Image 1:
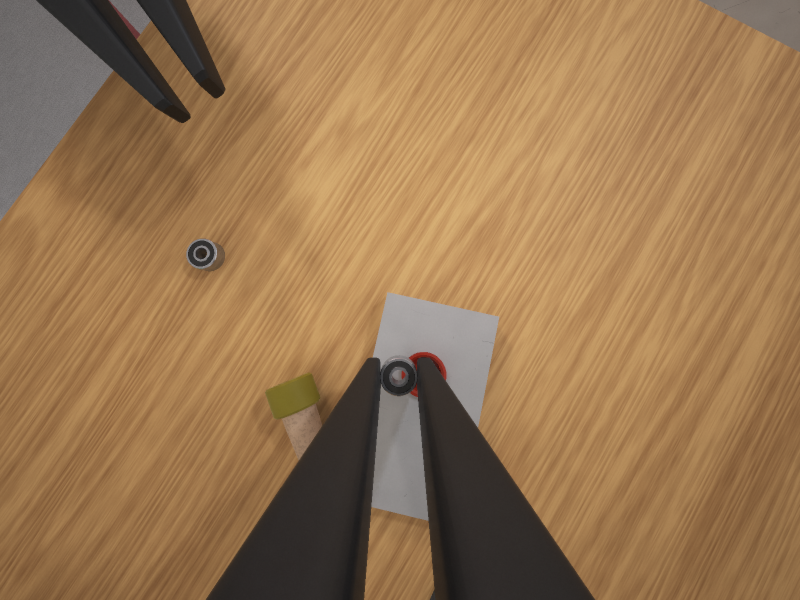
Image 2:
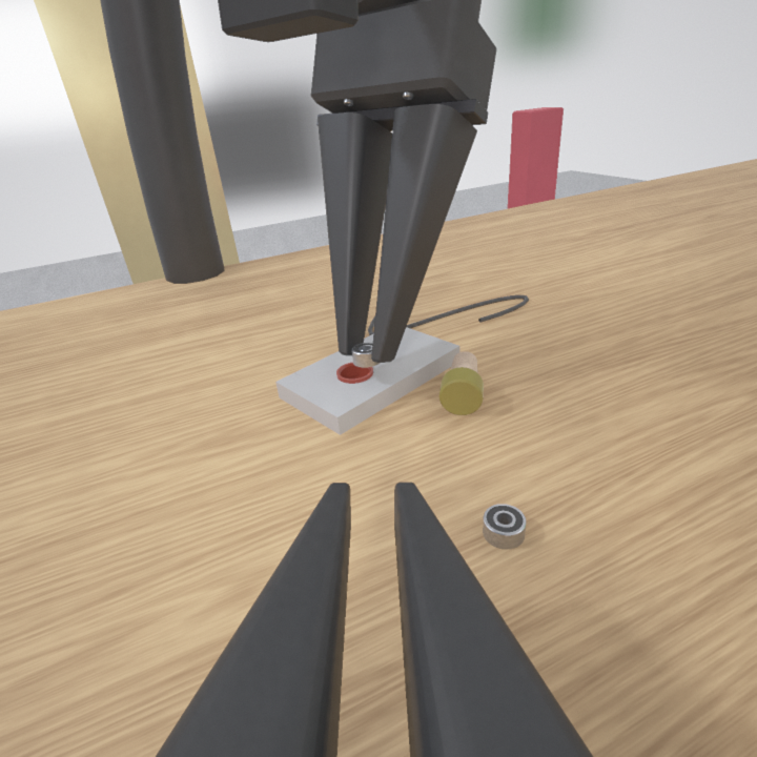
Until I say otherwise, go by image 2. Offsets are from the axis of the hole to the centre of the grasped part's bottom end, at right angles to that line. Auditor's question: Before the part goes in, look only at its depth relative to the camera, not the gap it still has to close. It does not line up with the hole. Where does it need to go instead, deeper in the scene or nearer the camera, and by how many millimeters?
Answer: Deeper in the scene, 9.2 mm
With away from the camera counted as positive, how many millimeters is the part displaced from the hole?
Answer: -9.2 mm
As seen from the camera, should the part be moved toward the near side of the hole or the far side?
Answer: far
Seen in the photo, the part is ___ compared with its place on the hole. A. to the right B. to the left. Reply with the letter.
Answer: A
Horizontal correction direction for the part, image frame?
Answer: left
